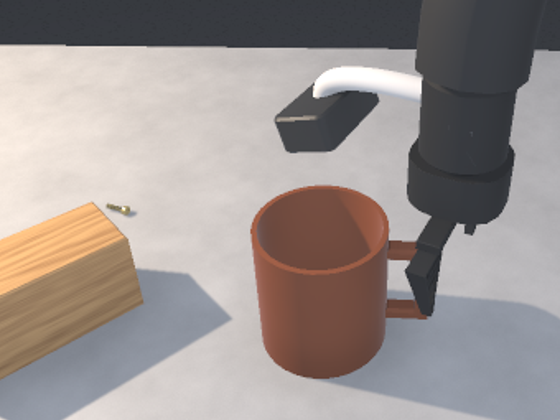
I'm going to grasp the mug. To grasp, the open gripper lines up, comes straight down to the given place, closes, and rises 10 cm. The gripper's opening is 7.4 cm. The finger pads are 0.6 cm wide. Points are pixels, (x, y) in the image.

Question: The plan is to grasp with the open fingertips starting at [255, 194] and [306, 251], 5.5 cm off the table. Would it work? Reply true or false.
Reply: true
